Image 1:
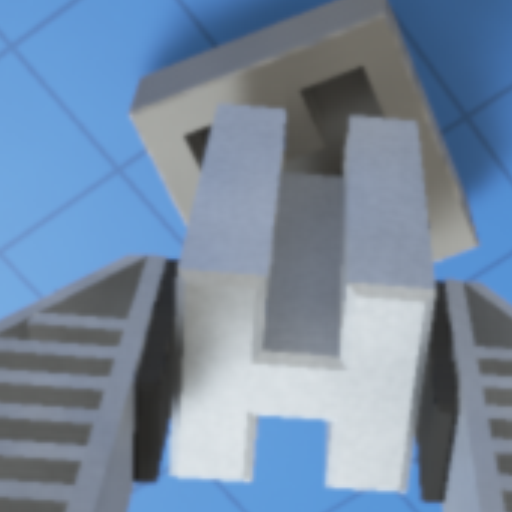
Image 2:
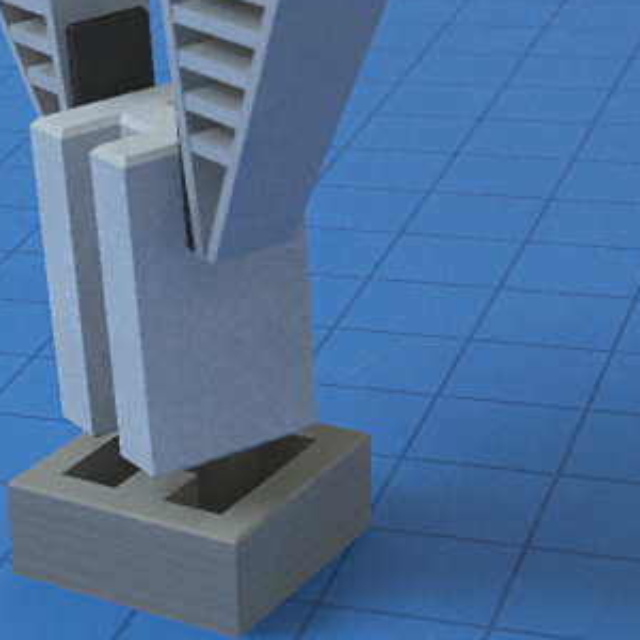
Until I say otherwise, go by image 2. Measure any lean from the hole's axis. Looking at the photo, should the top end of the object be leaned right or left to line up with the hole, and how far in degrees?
Right, 3°
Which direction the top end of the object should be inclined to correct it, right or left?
It should be inclined to the right.
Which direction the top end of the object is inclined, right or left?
It is inclined to the left.
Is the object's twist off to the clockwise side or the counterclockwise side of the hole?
clockwise
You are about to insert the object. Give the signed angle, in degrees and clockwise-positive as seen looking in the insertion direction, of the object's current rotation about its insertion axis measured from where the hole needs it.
+27°
